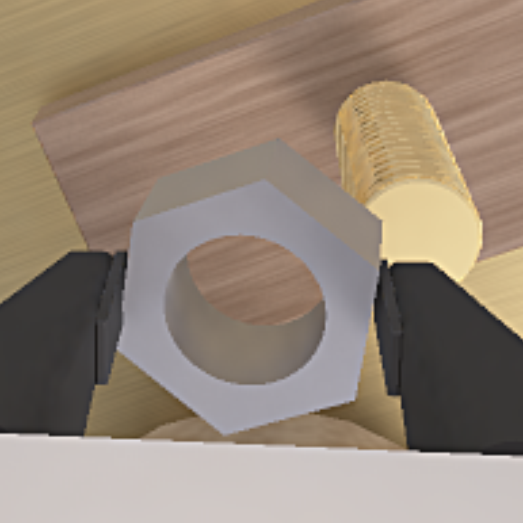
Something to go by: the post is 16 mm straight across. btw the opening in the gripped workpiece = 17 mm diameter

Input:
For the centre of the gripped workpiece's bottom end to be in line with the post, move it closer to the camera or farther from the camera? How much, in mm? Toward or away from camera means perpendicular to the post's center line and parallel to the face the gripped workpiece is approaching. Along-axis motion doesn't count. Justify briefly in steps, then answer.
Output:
Leading end at (259, 257), post at (417, 239)
Gap along the axis ≈ 7.8 mm
Pushed straight on, it lands at (260, 231)
Its miss has a component of 26.7 px closer to the camera
Scale that way ≈ 7.74 px/mm
Offset = 26.7 / 7.74 = 3.4 mm
=> Farther, 3.4 mm
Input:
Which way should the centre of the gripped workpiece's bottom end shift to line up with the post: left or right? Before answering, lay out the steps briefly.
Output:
Leading end at (259, 257), post at (417, 239)
Gap along the axis ≈ 7.8 mm
Pushed straight on, it lands at (260, 231)
Its miss has a component of 154.3 px left
Scale that way ≈ 8.36 px/mm
Offset = 154.3 / 8.36 = 18.5 mm
=> Right
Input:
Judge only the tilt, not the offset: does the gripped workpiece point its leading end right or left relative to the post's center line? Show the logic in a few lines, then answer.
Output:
Leading end at (259, 257)
10 mm back along its center line: (248, 296)
If it were straight, that would be at (258, 296)
The difference has a component of 10.3 px left
At about 9.37 px/mm, that's 10.3 / 9.37 = 1.1 mm
Its rear end leans asin(1.1 / 10) = 6° that way, so its leading end points right
=> Right
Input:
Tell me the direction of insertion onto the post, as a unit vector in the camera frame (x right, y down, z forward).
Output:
[0.07, -0.25, 0.97]
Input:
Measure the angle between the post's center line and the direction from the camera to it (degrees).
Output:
24°
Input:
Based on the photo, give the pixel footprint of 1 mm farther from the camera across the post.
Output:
7.8
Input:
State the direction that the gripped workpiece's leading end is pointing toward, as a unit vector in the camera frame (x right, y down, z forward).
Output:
[0.18, -0.24, 0.95]
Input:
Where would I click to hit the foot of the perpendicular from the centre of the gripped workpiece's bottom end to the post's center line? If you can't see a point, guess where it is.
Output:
(425, 267)
